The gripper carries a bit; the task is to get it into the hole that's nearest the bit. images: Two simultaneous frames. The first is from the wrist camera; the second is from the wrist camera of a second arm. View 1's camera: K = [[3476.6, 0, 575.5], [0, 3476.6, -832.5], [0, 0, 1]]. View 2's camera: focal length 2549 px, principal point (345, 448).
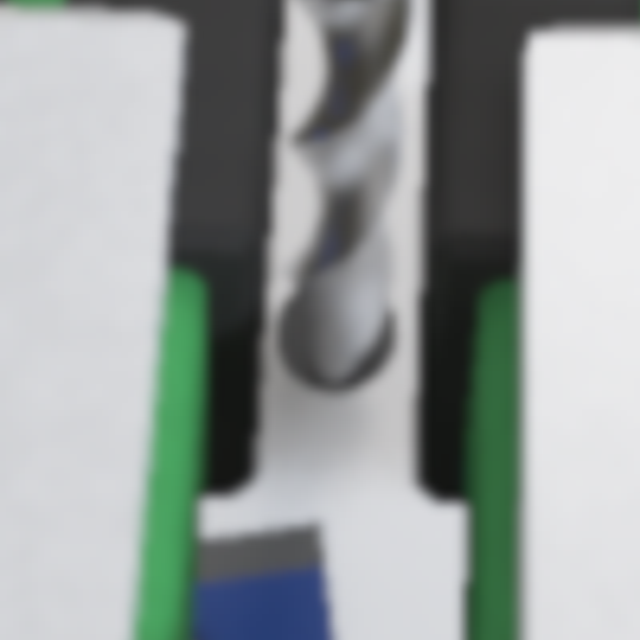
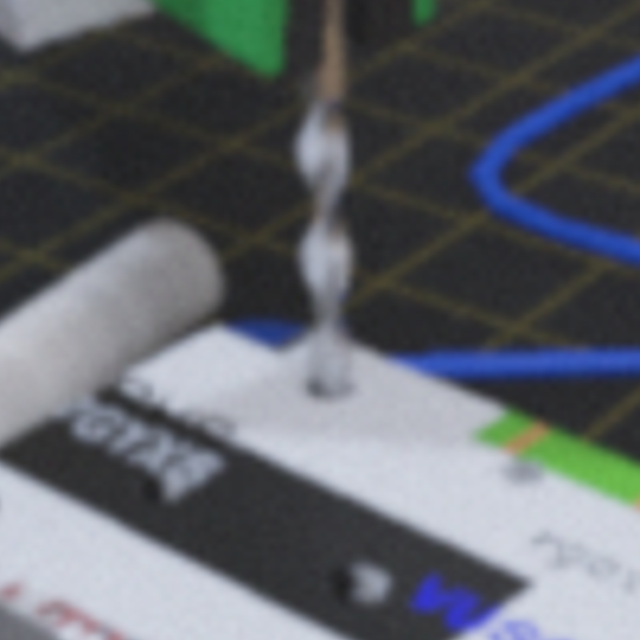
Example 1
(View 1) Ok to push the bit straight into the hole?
Yes. It's lined up and straight, so push it straight in.
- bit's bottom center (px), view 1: (334, 330)
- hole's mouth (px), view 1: (336, 332)
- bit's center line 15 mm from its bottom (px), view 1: (344, 163)
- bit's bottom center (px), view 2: (329, 385)
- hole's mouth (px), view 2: (328, 386)
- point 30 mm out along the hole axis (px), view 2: (322, 109)
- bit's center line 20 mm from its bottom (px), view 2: (324, 204)
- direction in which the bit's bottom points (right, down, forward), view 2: [0.02, 0.84, 0.54]
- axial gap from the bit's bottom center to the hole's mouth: 0.2 mm
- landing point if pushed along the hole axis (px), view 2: (329, 386)
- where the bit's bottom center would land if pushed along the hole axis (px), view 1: (334, 332)
